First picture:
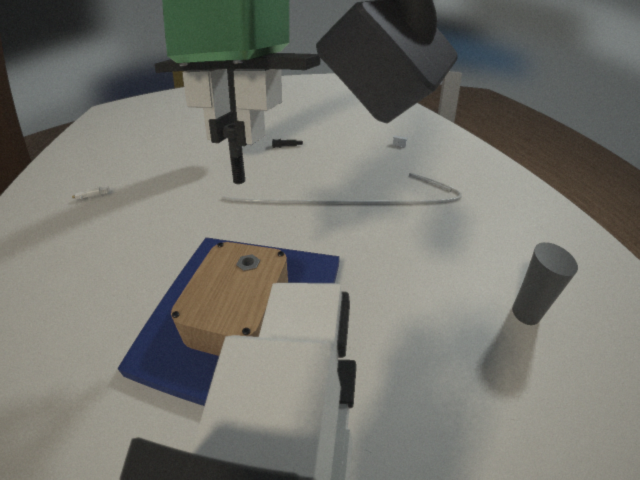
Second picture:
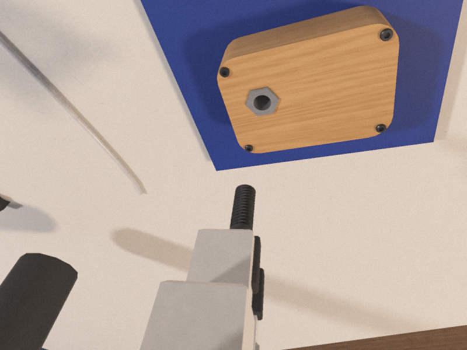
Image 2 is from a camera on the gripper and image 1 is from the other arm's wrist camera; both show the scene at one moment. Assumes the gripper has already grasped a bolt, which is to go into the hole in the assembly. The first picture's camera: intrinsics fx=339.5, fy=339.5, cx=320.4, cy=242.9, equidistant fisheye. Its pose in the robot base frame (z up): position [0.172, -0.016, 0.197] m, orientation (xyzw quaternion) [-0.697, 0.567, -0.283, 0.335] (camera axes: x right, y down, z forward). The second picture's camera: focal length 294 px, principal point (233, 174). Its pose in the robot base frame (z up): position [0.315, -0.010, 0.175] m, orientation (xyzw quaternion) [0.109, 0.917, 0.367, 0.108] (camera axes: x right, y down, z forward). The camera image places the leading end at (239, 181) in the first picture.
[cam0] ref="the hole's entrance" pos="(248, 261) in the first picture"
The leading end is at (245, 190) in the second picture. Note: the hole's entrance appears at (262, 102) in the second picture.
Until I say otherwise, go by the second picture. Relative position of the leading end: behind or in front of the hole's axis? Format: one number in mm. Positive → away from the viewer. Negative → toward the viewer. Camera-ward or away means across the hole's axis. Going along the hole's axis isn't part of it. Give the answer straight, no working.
1

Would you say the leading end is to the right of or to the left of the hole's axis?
Left

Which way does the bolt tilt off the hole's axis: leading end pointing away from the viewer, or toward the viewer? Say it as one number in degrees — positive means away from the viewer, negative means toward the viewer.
0
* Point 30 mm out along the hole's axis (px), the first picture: (242, 227)
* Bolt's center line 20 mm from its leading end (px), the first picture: (236, 151)
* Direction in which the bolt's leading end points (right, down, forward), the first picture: [-0.01, 0.79, 0.62]
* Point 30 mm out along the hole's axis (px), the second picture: (259, 137)
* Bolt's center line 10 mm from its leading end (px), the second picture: (243, 211)
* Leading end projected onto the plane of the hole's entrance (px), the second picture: (256, 103)
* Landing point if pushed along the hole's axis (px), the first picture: (250, 258)
